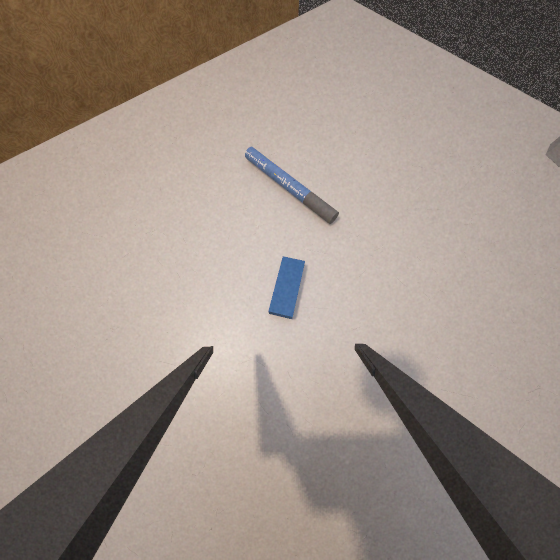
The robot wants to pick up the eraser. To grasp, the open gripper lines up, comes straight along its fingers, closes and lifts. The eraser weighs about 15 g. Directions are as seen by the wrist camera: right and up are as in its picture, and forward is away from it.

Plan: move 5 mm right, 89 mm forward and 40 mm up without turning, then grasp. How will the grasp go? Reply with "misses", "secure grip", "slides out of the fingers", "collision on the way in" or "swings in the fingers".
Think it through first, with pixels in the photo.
Open fingertips: [243, 283] and [330, 281]
Their height above the table: 9 mm
Way in: clear.
The fingers overlap it by 6 mm from their tips.
Width at the pads: 25 mm
Once gripped, the pads press on it about 15° from head-on.
Weight: about 15 g
Center of mass: [287, 287]
The pads can hold that.
Answer: secure grip

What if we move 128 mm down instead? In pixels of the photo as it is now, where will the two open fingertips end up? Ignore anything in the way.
[213, 553] and [354, 552]

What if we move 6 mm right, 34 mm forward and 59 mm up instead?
[234, 259] and [348, 257]

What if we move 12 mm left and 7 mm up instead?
[194, 337] and [335, 335]

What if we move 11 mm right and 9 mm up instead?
[231, 333] and [372, 331]
